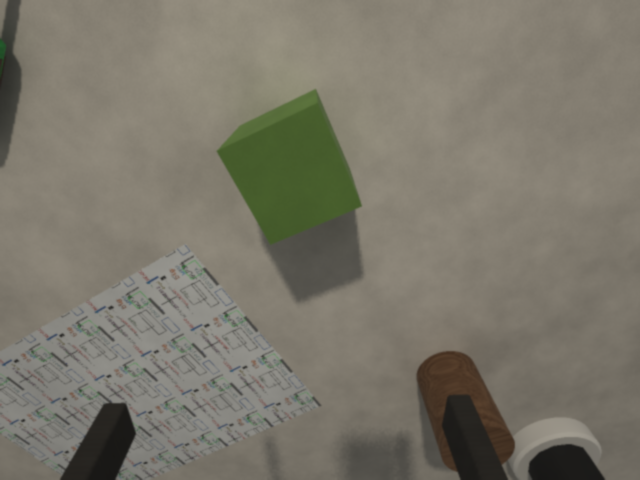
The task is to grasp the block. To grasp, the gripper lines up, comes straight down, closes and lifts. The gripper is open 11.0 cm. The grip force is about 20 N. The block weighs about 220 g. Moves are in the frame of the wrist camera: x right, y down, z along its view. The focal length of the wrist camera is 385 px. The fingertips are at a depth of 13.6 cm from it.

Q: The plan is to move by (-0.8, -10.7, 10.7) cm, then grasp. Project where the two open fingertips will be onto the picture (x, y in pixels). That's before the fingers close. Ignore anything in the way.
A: (202, 170) and (376, 167)

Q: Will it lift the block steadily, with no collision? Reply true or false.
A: true

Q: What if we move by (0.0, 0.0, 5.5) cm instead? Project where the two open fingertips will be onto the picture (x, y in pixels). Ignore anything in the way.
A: (186, 366) and (408, 361)

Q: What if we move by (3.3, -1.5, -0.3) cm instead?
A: (223, 379) and (540, 372)
